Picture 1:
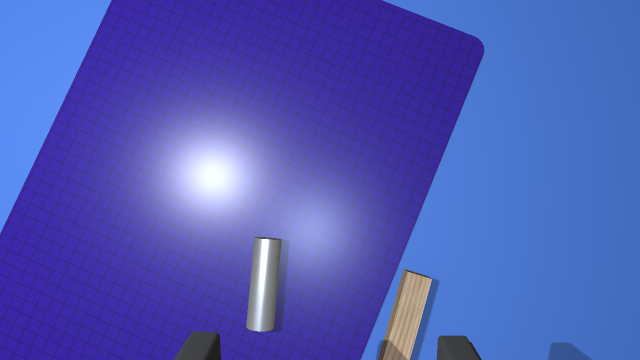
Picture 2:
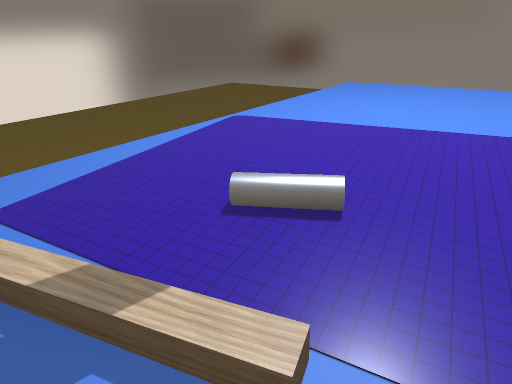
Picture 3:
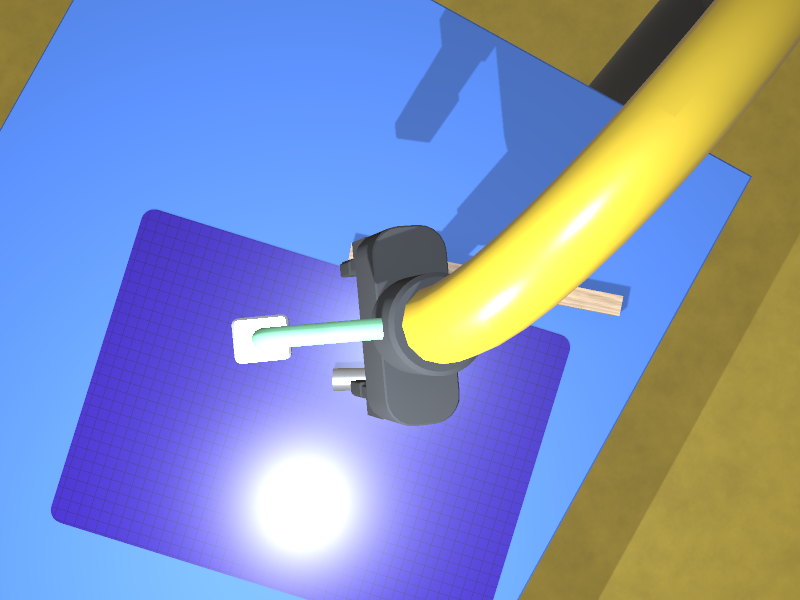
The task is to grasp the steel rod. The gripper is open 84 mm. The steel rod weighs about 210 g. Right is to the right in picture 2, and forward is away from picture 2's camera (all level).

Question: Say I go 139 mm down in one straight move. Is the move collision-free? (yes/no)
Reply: yes
